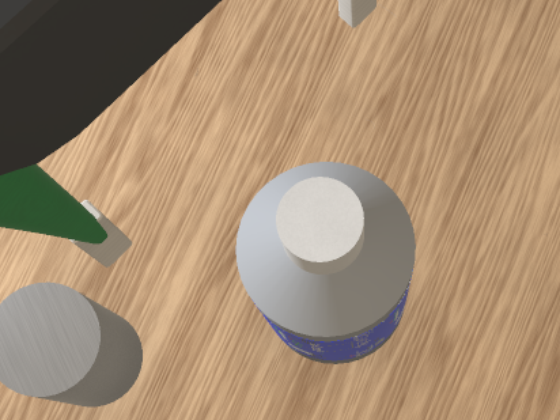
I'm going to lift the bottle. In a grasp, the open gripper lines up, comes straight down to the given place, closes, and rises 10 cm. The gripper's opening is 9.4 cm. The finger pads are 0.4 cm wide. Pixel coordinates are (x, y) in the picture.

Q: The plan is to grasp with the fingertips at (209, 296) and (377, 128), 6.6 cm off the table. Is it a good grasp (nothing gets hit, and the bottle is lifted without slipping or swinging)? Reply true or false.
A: false
